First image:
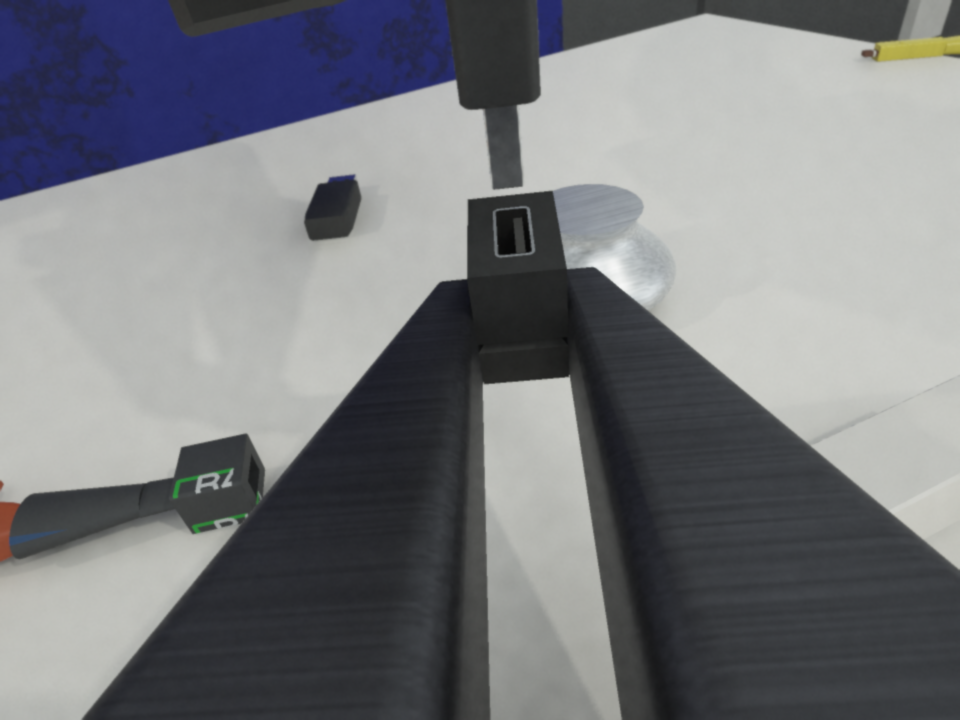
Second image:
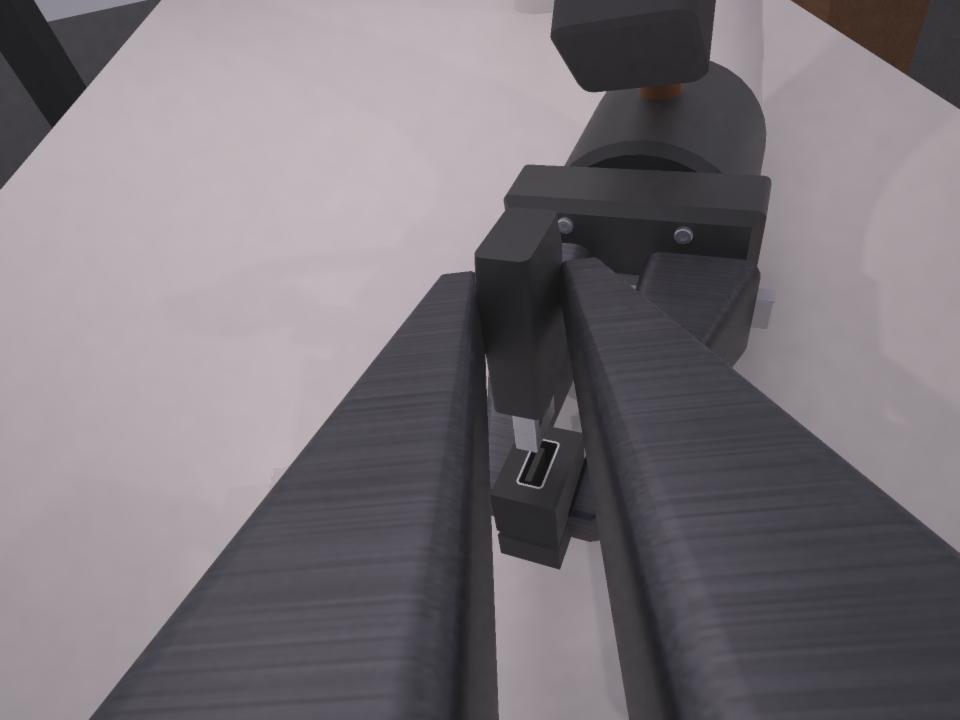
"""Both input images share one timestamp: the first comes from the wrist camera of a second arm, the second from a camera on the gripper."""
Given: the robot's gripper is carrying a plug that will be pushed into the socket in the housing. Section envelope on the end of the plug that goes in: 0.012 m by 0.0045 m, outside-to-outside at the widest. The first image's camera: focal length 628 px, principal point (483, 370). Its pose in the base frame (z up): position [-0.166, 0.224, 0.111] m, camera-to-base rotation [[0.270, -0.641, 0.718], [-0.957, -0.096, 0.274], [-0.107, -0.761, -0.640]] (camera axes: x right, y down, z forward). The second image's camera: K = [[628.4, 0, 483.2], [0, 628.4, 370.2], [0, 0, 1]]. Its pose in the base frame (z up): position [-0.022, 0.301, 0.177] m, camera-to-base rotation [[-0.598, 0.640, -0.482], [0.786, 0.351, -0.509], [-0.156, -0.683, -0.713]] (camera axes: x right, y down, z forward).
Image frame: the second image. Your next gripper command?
It's lined up and straight, so push it straight in.
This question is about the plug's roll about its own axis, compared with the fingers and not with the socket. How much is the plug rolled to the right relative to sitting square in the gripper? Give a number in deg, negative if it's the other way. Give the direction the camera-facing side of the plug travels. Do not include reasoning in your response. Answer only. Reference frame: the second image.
-22.6
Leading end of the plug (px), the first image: (506, 167)
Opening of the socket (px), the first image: (513, 230)
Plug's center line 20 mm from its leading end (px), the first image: (492, 12)
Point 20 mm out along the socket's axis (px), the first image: (501, 99)
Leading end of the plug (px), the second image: (536, 429)
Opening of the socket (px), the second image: (538, 462)
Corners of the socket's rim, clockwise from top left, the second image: (536, 439), (558, 443), (540, 487), (517, 482)
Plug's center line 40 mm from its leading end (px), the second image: (519, 261)
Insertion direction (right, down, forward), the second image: [0.12, 0.74, 0.66]
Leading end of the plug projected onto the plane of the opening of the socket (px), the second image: (539, 462)
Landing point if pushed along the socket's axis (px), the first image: (511, 231)
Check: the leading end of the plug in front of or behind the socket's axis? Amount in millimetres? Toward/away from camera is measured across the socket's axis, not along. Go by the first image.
0.0 mm
